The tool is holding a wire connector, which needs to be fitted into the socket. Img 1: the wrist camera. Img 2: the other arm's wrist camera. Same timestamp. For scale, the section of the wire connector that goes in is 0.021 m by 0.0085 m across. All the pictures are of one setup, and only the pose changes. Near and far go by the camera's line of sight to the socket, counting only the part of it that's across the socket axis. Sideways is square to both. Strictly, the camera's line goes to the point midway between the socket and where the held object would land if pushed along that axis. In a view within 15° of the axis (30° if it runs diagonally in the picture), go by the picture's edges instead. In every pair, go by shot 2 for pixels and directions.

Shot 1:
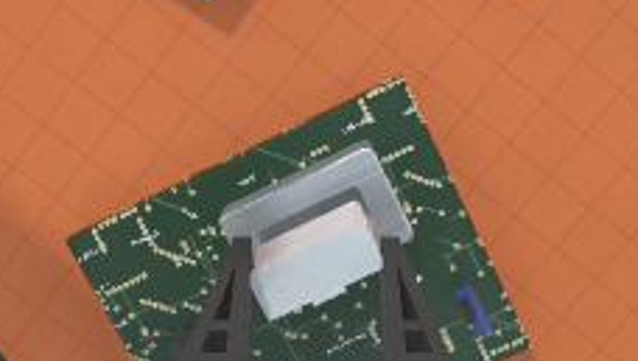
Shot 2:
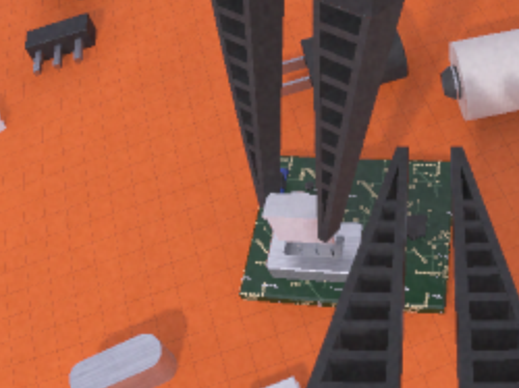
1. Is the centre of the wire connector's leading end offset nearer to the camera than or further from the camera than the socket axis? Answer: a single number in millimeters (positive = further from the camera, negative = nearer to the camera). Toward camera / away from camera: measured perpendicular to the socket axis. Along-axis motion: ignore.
-0.2

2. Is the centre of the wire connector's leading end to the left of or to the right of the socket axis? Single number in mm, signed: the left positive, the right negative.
+0.1

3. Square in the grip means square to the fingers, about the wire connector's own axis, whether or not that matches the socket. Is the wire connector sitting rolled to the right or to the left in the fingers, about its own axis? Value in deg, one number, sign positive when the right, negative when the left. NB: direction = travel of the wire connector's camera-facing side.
+26.3

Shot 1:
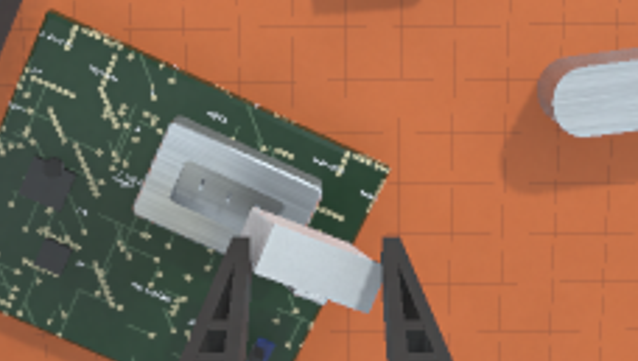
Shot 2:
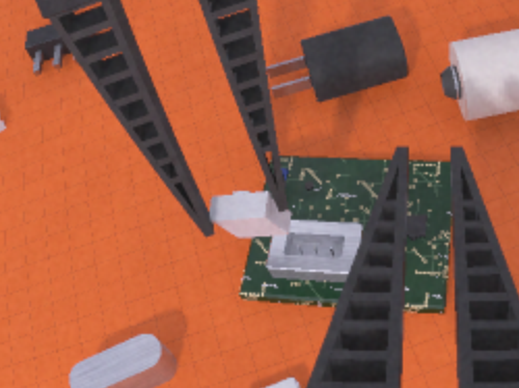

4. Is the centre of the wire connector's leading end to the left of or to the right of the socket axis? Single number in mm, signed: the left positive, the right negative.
+12.9

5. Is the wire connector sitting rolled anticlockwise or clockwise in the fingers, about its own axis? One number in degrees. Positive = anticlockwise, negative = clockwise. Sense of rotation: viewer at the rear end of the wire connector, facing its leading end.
-23.9

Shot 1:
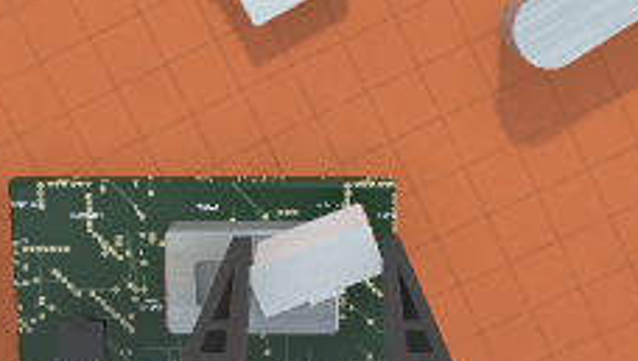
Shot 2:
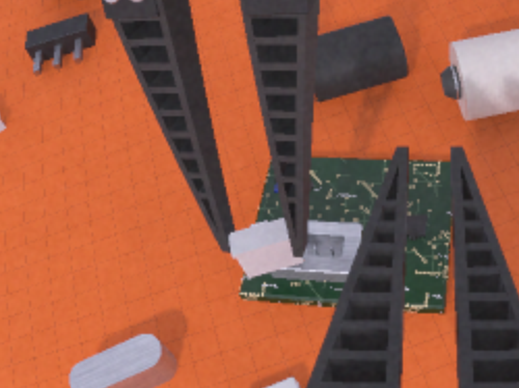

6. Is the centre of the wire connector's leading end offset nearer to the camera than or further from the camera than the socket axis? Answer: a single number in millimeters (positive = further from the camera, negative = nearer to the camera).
-1.1

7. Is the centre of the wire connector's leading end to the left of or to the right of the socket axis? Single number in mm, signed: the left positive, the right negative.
+15.4

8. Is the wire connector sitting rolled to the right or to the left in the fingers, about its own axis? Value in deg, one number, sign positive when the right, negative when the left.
+22.2

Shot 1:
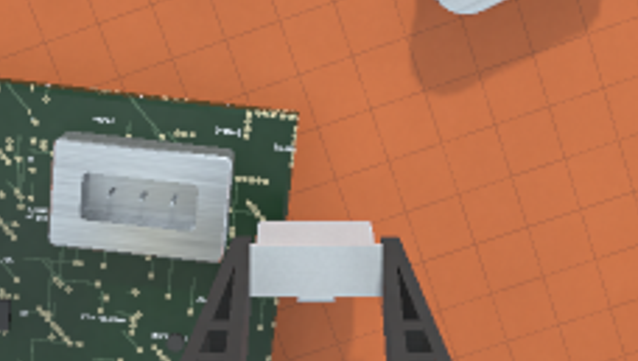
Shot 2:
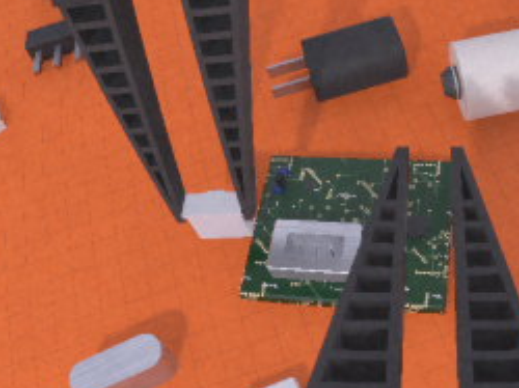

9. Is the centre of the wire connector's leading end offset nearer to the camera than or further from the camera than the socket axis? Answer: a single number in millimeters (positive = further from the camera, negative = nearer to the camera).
+21.9

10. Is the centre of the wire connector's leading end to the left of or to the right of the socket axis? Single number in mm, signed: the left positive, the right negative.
+25.6

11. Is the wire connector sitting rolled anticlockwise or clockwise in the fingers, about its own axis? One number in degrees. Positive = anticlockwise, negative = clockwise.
0.0

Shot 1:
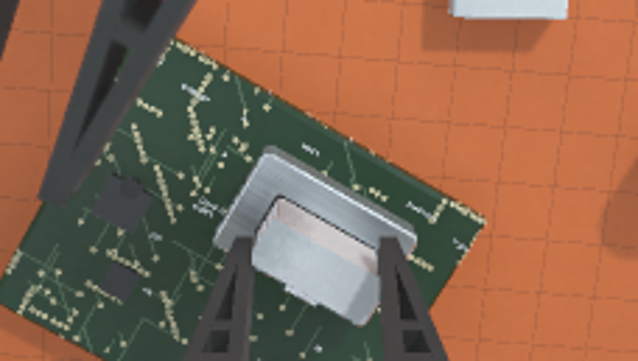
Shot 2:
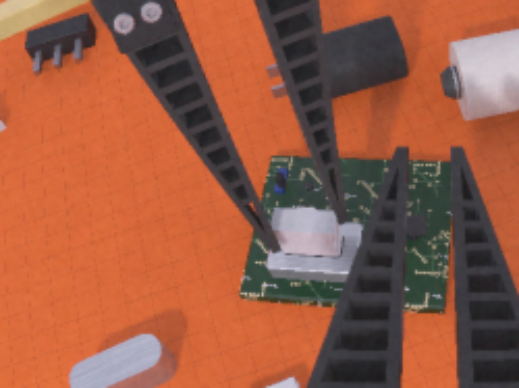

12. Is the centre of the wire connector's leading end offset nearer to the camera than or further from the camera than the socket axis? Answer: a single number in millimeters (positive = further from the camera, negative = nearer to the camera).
+0.1

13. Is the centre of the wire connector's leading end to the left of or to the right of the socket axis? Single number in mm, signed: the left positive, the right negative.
+0.3

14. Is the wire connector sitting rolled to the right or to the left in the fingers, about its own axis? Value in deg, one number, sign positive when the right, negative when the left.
-30.5

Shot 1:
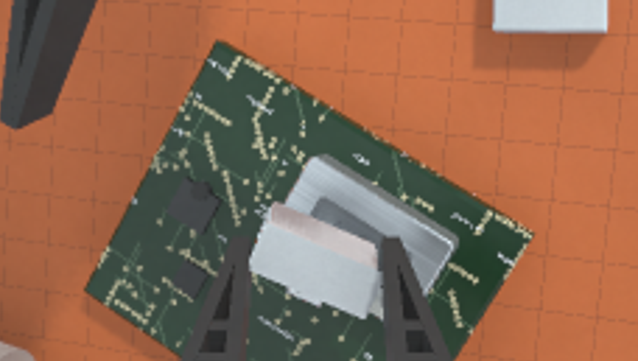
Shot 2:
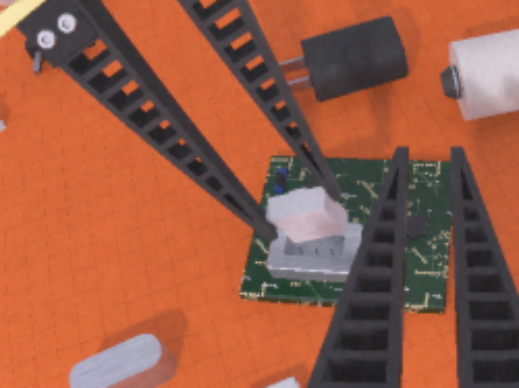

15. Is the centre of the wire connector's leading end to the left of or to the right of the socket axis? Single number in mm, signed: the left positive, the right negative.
-4.7

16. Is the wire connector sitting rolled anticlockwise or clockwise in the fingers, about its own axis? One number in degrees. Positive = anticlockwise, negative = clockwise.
-24.2
